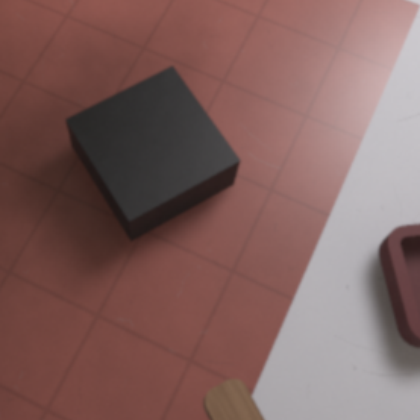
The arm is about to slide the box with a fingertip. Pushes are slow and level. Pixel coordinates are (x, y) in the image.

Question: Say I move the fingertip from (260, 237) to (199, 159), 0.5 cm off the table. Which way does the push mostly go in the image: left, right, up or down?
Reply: up

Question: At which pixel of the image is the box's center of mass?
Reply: (152, 152)

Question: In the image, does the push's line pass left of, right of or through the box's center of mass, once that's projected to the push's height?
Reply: Right of it

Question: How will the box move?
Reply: It slides, and turns counterclockwise by about 25° (seen from above).
